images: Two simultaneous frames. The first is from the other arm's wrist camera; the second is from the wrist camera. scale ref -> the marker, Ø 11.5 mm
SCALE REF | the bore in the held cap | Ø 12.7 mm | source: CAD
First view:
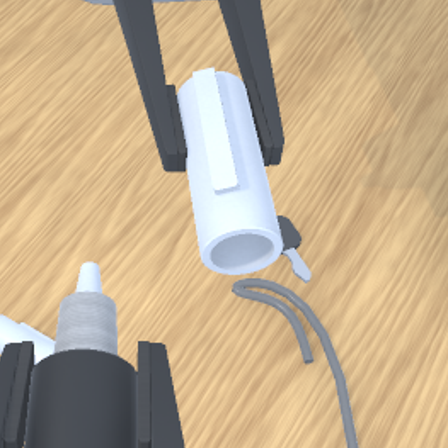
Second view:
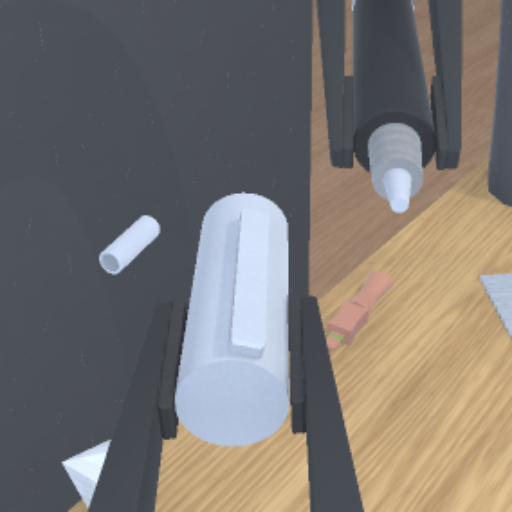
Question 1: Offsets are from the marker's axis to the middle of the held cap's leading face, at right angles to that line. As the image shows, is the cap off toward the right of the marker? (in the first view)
Yes

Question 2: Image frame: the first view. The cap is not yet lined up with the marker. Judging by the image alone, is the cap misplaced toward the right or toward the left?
Toward the right

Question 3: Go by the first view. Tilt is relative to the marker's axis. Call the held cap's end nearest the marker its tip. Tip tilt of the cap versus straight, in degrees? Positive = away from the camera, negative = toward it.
+2°

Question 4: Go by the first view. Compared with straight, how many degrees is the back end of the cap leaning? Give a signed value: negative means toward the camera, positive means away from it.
-2°

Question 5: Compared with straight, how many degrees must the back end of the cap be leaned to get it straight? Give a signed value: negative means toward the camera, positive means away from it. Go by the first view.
+2°

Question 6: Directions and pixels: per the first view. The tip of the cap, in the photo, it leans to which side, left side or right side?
right

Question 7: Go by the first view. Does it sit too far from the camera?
Yes.

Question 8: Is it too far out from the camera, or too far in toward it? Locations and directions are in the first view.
Too far out from the camera, 3.8 mm.

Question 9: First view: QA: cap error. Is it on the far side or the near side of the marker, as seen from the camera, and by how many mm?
Far side, 3.8 mm
